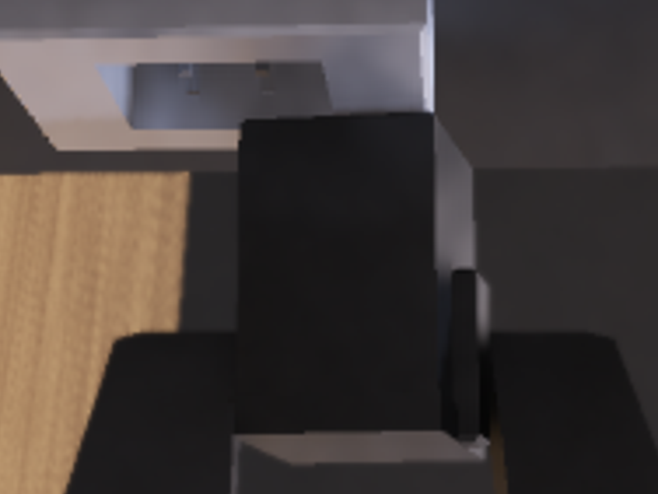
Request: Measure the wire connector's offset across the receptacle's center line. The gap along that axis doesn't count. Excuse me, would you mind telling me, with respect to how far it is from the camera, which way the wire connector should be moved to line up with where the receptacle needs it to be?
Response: Nearer the camera
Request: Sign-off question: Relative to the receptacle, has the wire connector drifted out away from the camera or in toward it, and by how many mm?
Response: Out away from the camera, 10.0 mm
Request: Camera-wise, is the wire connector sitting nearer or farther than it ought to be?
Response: farther
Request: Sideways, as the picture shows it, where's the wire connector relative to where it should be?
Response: Too far right
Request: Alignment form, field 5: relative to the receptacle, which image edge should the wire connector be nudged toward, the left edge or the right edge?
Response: Left edge
